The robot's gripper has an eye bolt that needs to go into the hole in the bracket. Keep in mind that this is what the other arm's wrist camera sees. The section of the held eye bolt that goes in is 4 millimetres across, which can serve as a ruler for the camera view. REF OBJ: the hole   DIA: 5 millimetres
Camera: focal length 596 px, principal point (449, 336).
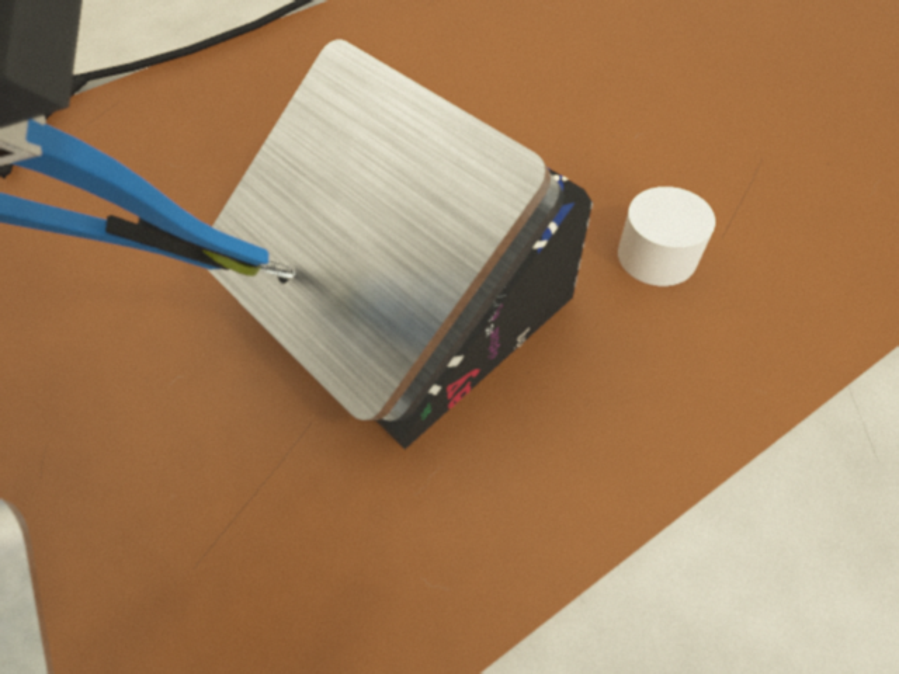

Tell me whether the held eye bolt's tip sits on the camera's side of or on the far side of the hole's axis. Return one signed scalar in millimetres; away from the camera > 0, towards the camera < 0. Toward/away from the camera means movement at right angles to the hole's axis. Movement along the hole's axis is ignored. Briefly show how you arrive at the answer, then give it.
Tip at (289, 272), hole at (283, 275)
Gap along the axis ≈ 0.7 mm
Pushed straight in, it lands at (291, 273)
Its miss has a component of 7.0 px towards the camera
Scale that way ≈ 2.49 px/mm
Offset = 7.0 / 2.49 = 2.8 mm
Final answer: -2.8
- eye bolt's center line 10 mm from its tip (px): (268, 266)
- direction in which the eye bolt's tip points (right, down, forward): [0.39, 0.08, 0.92]
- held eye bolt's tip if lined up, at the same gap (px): (281, 274)
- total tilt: 4°
